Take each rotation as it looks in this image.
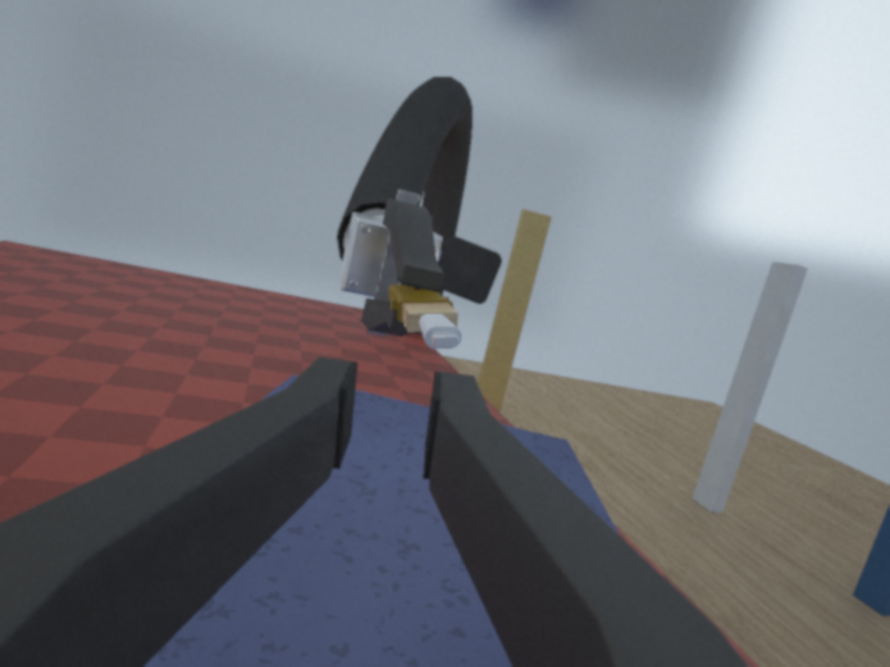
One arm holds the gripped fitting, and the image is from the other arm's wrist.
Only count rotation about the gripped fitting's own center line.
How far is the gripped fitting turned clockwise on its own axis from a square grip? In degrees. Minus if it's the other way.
-12
